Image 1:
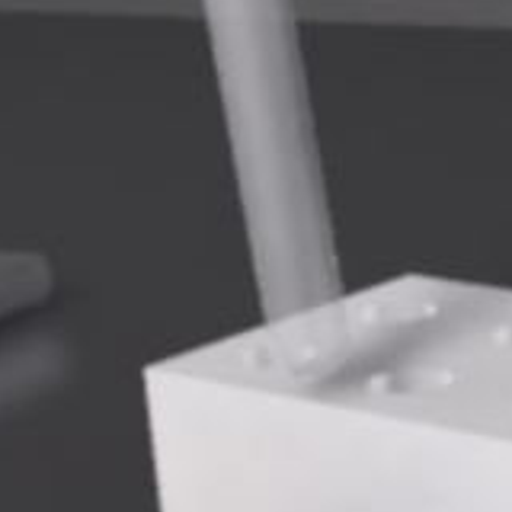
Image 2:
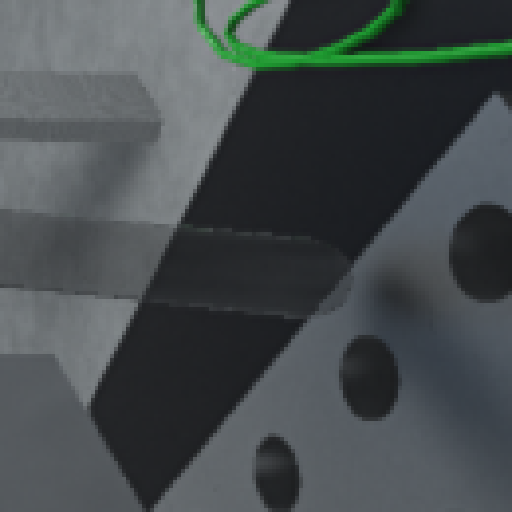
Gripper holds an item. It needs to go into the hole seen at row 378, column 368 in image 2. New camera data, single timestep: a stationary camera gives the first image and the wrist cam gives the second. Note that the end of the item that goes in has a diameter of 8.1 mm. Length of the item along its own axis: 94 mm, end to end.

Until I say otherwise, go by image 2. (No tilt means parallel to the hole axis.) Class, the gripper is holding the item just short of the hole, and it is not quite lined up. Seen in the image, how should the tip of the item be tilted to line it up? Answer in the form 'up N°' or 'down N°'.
up 5°

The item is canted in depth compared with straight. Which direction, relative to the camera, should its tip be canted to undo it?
Away from the camera

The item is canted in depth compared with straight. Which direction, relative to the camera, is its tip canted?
Toward the camera

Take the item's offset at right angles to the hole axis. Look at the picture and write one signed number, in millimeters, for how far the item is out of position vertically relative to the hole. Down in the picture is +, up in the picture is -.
-9.6 mm

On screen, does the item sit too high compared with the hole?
Yes
